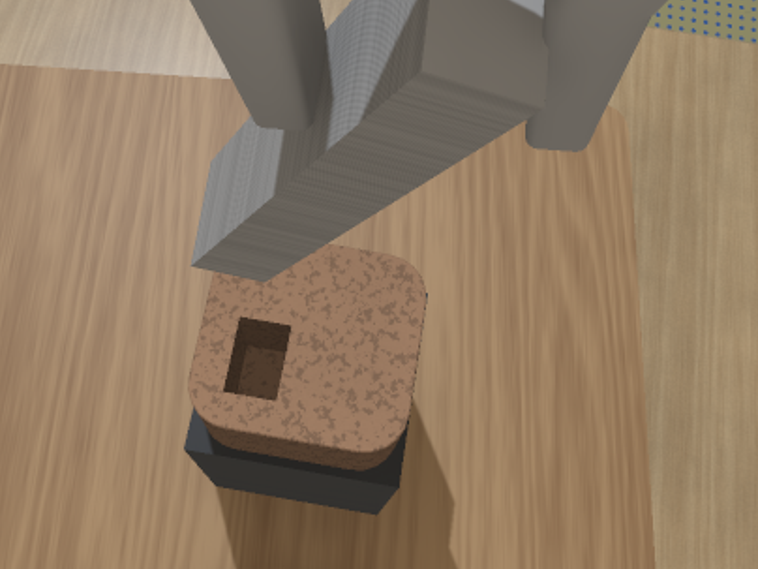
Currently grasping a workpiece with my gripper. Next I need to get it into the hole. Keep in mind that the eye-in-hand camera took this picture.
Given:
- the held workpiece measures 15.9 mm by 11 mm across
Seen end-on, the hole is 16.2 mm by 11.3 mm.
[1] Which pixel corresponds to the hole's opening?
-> [257, 358]
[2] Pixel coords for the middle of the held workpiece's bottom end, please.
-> [237, 221]
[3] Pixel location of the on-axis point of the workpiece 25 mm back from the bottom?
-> [293, 173]
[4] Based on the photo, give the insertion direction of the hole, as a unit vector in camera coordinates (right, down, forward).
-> [-0.06, 0.41, 0.91]
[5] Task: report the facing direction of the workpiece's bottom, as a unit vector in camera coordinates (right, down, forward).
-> [-0.39, 0.31, 0.87]
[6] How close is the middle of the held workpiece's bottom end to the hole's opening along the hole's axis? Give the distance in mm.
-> Can't tell exactly from nearly end-on: about 67 to 90 mm. A side view would settle it.
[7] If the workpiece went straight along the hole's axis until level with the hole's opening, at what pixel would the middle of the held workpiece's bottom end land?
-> [261, 341]
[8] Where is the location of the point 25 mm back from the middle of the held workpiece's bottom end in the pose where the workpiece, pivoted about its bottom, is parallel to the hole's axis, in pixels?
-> [224, 153]
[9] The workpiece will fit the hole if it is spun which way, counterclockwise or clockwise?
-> clockwise
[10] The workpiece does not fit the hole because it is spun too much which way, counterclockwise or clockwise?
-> counterclockwise
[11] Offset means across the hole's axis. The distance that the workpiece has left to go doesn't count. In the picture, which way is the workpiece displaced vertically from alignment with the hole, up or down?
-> Up
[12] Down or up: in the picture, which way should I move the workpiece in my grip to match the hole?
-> down
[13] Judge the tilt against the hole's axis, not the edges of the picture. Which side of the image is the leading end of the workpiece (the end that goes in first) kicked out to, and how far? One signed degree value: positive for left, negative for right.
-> 20°
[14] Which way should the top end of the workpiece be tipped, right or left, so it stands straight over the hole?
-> It should be tipped left.
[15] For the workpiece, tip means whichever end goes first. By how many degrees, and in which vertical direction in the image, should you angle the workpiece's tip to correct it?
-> 4° down
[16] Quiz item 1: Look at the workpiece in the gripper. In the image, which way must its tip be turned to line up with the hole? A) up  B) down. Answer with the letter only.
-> B
